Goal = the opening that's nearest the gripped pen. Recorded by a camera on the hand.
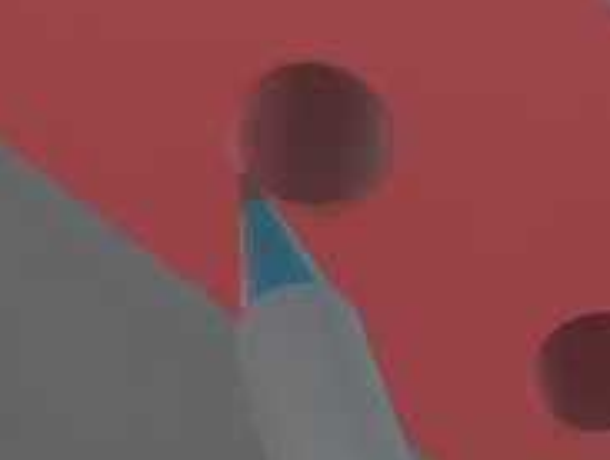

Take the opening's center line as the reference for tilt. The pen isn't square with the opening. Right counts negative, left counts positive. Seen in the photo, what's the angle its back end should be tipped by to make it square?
14°
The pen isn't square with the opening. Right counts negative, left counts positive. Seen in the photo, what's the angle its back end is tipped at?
-14°
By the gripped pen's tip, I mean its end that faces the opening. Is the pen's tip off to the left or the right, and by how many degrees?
The left, 14°
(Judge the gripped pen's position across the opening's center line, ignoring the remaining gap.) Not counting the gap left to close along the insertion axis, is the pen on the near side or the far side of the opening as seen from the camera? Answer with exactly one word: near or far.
far
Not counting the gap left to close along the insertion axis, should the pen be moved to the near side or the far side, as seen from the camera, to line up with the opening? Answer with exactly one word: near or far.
near
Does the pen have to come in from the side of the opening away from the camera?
Yes
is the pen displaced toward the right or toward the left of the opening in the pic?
toward the left
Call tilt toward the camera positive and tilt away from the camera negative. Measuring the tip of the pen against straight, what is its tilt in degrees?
+9°
